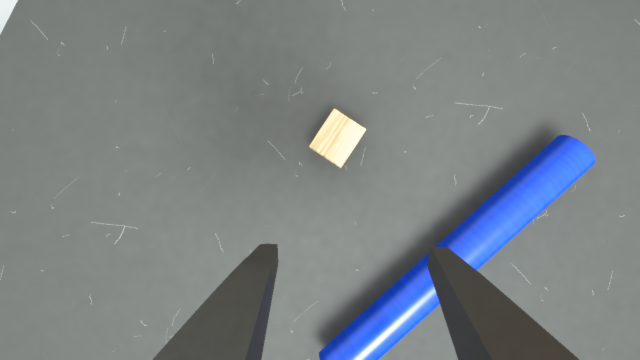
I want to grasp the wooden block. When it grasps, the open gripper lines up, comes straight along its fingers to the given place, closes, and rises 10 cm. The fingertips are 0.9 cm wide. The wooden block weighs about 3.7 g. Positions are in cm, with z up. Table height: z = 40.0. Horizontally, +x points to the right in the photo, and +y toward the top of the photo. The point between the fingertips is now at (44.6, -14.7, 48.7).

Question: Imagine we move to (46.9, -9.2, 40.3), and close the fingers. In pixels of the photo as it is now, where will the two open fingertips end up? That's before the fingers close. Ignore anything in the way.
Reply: (335, 133) and (428, 134)

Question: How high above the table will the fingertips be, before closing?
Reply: 0.3 cm

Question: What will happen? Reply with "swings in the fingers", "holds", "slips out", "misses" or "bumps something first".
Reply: bumps something first
